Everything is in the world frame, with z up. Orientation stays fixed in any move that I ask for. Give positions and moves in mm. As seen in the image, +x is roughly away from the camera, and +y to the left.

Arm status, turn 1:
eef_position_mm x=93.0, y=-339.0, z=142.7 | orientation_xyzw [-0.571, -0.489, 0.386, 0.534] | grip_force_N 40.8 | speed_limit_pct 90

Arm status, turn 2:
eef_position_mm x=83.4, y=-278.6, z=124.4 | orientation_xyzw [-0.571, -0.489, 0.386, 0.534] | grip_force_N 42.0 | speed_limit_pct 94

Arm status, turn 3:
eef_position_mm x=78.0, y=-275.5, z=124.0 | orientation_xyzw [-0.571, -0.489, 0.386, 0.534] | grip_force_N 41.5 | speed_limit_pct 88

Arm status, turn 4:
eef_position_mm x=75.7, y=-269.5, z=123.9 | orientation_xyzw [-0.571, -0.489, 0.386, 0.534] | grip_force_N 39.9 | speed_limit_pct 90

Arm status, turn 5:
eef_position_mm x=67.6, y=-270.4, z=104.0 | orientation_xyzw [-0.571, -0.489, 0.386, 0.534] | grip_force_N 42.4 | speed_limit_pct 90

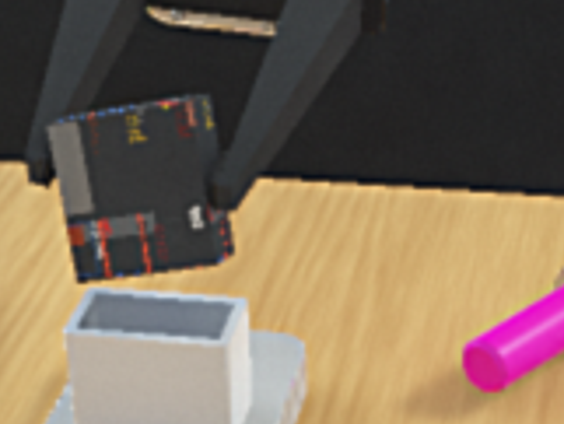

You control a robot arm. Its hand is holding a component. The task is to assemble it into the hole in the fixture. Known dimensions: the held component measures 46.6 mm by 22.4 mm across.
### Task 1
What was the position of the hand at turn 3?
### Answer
x=78.0, y=-275.5, z=124.0
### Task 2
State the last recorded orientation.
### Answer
[-0.571, -0.489, 0.386, 0.534]
